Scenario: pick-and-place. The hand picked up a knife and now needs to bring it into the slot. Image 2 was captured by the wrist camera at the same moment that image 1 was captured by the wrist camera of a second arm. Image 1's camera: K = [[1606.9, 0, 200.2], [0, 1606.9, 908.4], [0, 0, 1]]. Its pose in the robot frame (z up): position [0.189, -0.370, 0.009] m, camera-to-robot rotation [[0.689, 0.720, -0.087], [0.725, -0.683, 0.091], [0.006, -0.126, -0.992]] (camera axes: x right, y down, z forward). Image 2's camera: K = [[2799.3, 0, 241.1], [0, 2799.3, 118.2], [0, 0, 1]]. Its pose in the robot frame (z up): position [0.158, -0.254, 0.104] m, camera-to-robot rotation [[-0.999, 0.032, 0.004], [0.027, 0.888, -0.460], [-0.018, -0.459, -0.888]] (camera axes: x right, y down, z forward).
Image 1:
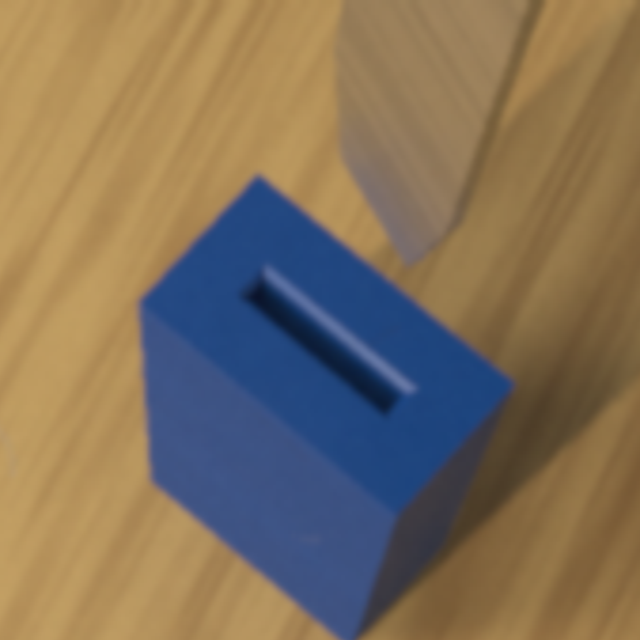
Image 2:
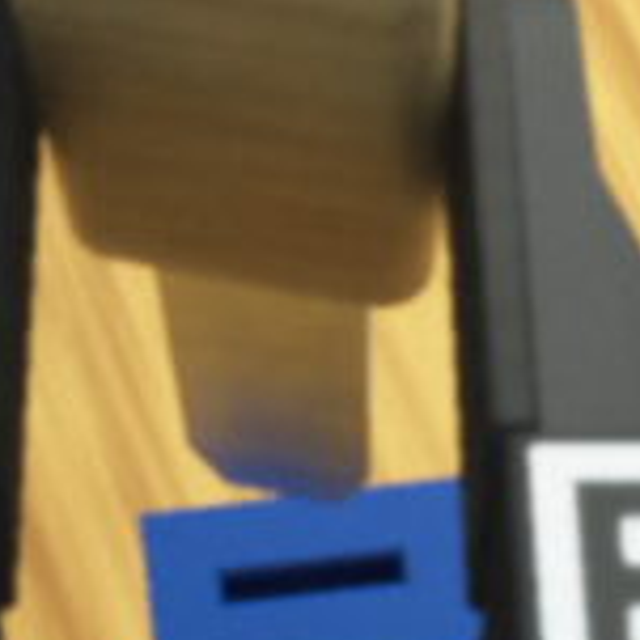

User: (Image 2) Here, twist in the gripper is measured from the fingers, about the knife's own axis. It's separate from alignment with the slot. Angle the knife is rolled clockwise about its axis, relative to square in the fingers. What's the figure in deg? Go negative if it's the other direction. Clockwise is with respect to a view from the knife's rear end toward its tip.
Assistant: 12
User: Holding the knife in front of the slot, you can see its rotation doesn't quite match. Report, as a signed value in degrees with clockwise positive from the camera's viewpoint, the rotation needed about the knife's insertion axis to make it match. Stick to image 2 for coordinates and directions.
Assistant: -19 degrees
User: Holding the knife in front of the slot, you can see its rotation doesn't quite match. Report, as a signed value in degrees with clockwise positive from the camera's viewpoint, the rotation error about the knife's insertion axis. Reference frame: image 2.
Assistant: +19 degrees
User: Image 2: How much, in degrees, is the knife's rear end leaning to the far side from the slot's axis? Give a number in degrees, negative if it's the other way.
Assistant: -1
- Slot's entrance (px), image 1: [326, 342]
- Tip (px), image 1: [377, 211]
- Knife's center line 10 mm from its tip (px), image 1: [403, 114]
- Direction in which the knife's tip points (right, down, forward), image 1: [-0.04, 0.12, 0.99]
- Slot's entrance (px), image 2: [311, 578]
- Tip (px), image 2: [283, 491]
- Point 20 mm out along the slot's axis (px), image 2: [312, 491]
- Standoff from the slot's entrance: 20.4 mm
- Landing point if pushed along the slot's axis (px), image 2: [284, 580]
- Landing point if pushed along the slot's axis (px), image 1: [346, 360]
